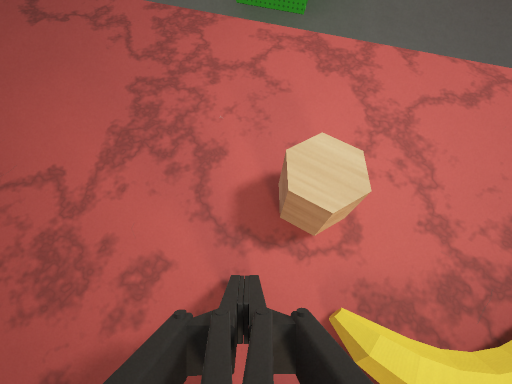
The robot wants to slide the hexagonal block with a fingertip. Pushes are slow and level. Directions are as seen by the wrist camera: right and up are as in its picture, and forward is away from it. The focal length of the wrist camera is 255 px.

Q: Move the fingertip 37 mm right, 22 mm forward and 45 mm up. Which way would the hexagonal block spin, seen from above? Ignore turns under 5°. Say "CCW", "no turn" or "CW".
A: no turn
